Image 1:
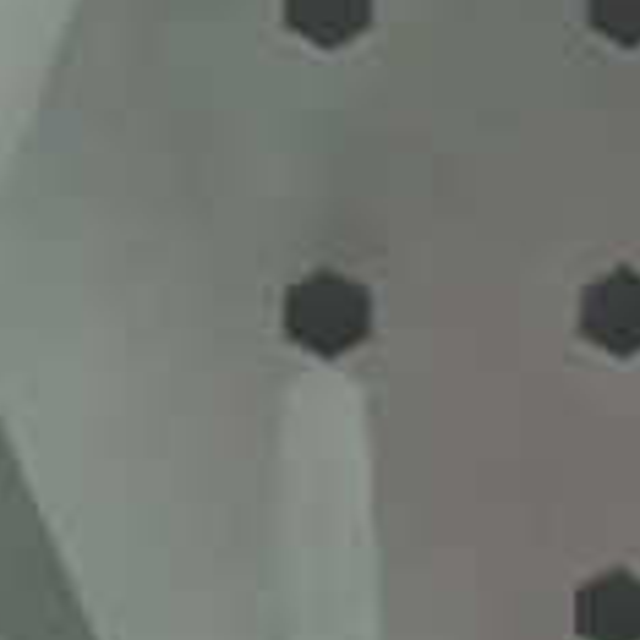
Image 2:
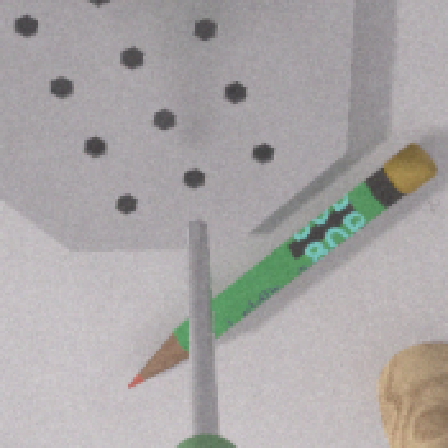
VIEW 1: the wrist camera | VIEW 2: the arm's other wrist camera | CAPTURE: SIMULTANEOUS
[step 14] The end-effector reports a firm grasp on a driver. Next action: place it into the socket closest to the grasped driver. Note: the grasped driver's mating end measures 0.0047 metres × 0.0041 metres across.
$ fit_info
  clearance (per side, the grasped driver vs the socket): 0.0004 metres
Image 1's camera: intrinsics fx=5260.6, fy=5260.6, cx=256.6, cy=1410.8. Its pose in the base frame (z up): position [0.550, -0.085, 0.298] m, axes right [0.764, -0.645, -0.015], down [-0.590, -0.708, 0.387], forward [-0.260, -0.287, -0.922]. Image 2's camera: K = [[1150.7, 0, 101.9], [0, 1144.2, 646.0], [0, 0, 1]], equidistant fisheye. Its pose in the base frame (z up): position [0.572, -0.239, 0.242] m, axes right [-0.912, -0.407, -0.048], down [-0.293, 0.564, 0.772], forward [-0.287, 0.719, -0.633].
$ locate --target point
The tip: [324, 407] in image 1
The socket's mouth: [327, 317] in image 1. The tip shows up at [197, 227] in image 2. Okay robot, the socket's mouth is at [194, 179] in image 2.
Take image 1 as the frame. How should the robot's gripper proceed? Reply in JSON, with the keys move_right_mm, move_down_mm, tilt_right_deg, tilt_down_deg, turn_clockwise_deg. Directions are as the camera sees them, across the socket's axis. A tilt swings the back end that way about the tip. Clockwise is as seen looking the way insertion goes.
{"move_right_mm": 0.1, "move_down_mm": -0.2, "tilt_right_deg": 0, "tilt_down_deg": 0, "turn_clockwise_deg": 0}
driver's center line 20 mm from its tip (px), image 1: [324, 496]
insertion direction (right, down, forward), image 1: [0.02, -0.39, 0.92]
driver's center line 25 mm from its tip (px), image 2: [199, 288]
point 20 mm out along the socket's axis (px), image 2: [196, 220]
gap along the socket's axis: 23 mm
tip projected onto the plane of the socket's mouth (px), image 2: [195, 179]
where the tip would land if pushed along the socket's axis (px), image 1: [325, 320]
